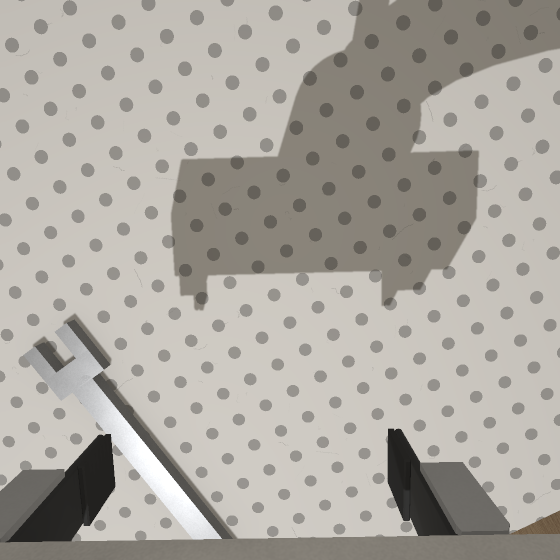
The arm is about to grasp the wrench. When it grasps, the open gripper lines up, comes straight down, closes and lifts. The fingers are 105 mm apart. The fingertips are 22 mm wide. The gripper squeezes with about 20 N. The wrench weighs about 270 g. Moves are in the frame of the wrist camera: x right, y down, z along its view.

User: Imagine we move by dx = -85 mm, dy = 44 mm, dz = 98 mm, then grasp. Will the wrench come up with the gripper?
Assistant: No.

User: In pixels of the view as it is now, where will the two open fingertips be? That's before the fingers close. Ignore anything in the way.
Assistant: [46, 457] and [210, 454]

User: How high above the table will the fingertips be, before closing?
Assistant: 15 mm

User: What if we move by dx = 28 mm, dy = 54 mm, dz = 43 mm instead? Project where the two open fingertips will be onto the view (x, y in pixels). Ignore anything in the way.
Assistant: [207, 528] and [419, 525]

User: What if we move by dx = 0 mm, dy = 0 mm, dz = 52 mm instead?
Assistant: [156, 413] and [359, 409]

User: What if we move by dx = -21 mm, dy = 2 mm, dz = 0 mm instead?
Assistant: [59, 466] and [331, 460]

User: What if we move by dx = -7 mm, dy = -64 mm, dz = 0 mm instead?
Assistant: [95, 294] and [368, 287]
